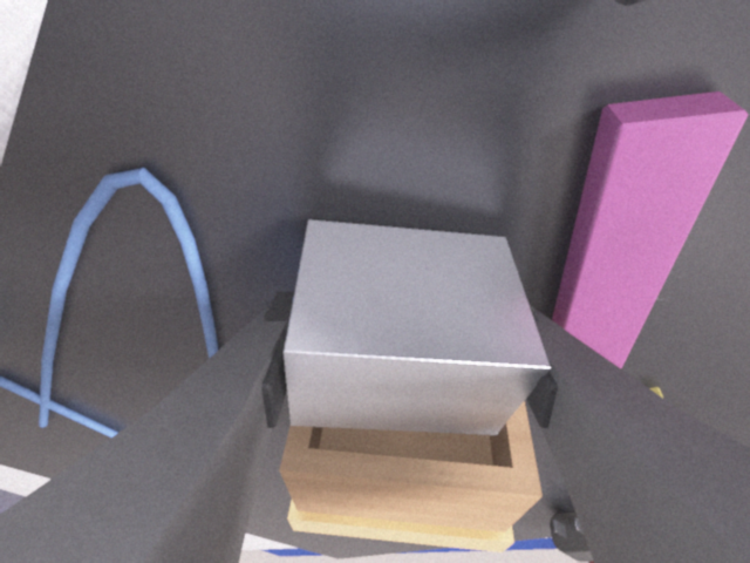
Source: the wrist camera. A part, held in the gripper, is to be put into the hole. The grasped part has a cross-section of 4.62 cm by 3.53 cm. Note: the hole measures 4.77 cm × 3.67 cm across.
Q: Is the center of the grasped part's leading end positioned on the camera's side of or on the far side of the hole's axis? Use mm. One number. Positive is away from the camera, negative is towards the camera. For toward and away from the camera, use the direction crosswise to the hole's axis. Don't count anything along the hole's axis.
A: 1.6

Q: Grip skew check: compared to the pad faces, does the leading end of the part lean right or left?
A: Left

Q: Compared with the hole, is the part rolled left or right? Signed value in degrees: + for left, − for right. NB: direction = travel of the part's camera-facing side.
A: -5

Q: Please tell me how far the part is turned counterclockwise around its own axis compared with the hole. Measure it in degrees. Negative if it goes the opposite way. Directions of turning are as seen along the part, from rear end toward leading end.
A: 5

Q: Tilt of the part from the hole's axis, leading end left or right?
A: Left

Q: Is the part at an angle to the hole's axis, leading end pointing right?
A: No
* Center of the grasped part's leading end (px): (393, 362)
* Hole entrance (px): (411, 387)
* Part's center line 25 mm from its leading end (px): (410, 298)
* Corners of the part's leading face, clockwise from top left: (309, 302), (470, 314), (495, 435), (290, 425)
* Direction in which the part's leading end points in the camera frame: [-0.11, 0.68, 0.72]

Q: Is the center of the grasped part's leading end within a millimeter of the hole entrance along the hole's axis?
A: No
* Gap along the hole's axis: 8.1 mm
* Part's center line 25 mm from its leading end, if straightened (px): (399, 296)
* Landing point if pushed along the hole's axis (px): (391, 378)
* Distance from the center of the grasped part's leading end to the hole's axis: 5.7 mm
